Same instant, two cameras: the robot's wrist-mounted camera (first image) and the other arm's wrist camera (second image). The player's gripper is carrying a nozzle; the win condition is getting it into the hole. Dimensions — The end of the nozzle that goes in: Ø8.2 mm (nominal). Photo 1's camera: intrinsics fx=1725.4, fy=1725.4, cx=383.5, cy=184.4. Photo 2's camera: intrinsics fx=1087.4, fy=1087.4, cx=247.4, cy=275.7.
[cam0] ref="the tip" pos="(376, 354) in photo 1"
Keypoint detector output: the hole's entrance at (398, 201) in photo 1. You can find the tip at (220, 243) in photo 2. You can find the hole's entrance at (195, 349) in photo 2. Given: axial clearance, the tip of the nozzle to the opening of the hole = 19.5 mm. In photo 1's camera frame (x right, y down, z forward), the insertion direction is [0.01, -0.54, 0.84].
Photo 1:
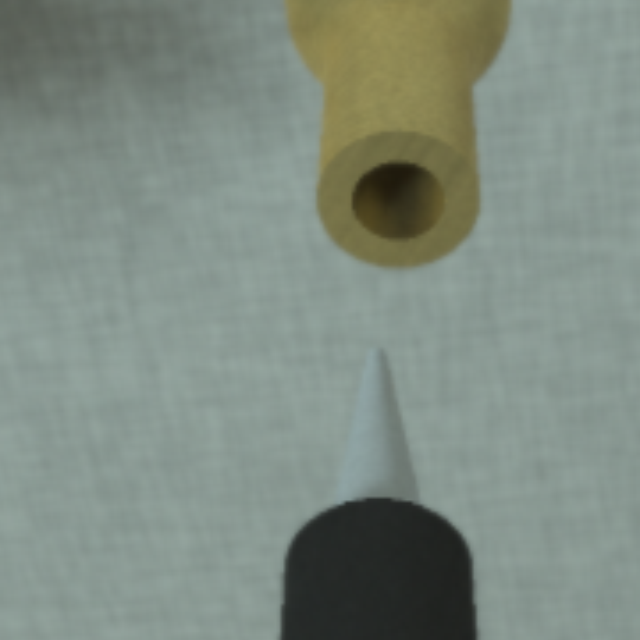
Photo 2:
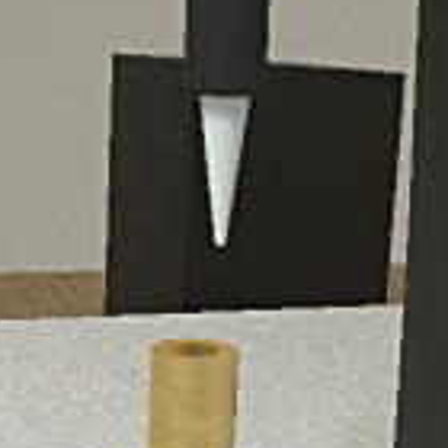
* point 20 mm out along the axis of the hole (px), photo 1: (398, 329)
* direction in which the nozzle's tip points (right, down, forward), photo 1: [-0.01, -0.52, 0.85]
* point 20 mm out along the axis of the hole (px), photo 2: (200, 238)
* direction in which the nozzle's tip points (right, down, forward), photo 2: [-0.03, 0.98, 0.20]
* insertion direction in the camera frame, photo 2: [-0.06, 0.98, 0.21]
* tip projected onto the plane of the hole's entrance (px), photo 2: (214, 352)
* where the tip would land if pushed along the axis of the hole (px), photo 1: (379, 228)

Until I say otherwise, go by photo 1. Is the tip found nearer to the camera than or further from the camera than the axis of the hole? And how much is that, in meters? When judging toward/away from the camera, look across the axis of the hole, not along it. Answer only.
further, 0.003 m

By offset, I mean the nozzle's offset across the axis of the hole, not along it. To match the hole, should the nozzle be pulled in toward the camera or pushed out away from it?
Pulled in
